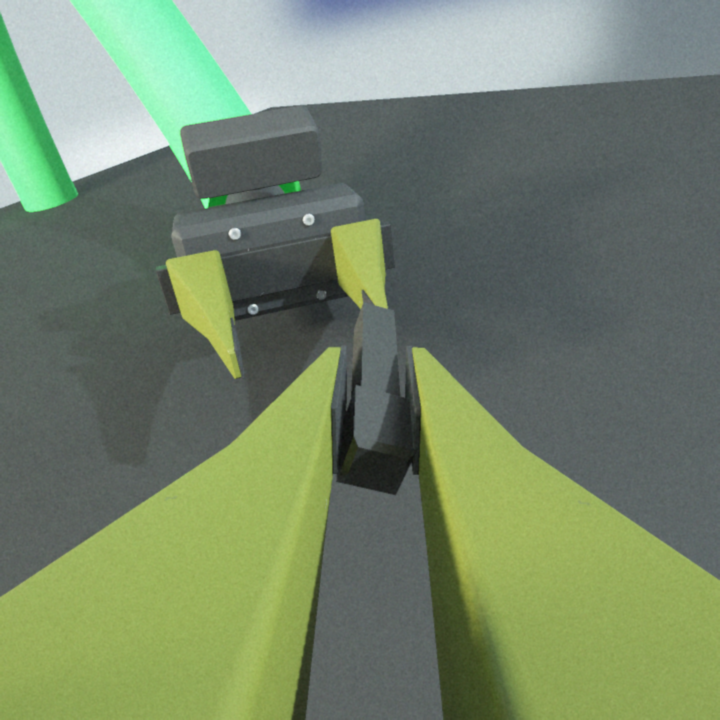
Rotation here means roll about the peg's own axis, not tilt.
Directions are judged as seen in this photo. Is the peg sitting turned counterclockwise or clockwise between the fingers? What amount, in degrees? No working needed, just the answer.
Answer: 17° clockwise

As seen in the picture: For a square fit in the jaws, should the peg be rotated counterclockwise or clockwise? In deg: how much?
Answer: 17° counterclockwise
